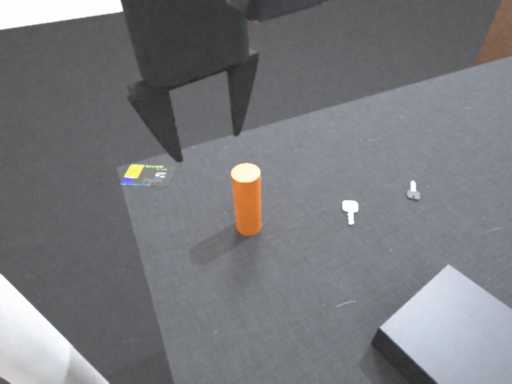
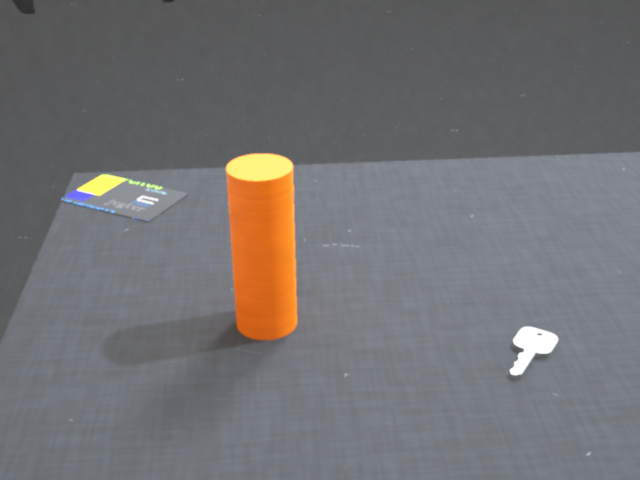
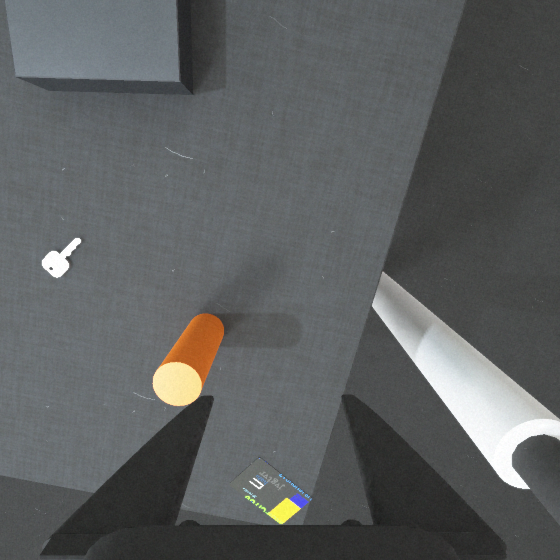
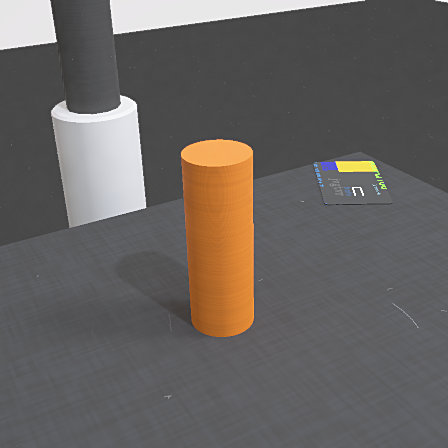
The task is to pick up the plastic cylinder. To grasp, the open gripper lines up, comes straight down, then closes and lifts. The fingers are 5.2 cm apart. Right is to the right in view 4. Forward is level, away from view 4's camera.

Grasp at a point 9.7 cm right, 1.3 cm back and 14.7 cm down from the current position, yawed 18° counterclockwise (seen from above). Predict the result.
It's held firmly, and lifts cleanly.
